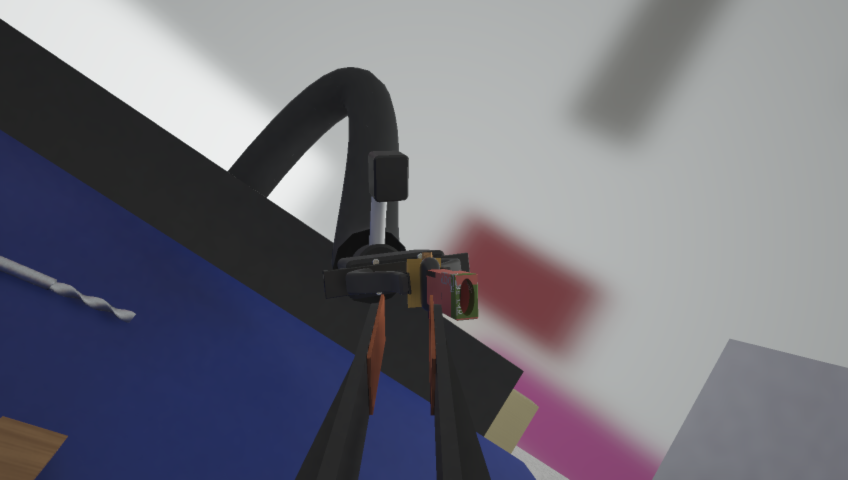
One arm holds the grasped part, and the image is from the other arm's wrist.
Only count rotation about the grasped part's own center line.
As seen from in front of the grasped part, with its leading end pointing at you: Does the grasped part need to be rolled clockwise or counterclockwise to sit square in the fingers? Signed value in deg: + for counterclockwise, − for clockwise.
+5
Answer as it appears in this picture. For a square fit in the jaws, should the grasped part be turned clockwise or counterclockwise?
counterclockwise
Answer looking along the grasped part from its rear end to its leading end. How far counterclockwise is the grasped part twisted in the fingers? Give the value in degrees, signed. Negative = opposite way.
+5
